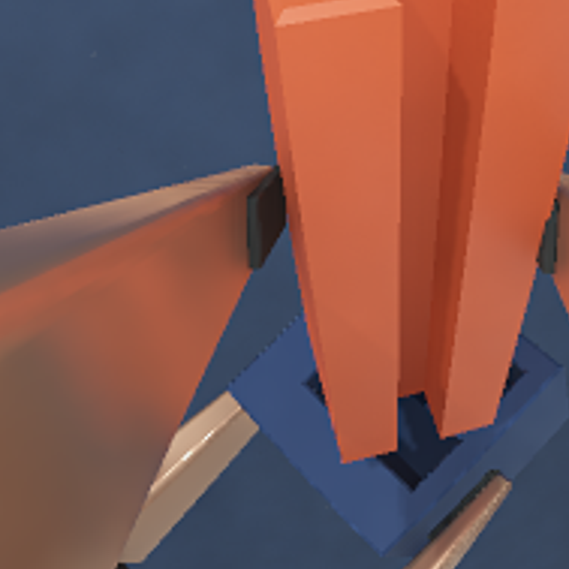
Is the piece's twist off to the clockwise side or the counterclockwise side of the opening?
clockwise
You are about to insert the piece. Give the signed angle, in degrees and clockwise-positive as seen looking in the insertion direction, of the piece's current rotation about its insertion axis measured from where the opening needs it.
+27°
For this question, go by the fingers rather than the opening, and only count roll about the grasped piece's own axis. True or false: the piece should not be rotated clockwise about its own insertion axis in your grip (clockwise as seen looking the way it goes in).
False
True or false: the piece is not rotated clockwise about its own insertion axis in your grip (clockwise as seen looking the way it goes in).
True
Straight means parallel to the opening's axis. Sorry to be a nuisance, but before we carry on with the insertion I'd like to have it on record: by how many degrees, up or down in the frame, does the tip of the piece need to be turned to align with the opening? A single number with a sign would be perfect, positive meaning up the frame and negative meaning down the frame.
+12°
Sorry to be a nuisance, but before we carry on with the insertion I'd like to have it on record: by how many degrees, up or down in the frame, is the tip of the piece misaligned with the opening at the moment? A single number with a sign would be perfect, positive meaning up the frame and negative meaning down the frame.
-12°
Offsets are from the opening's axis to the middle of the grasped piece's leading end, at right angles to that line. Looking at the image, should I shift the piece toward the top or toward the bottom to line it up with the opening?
Shift it toward the top of the image.
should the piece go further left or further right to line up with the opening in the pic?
further right
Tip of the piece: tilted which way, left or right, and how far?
13° to the left
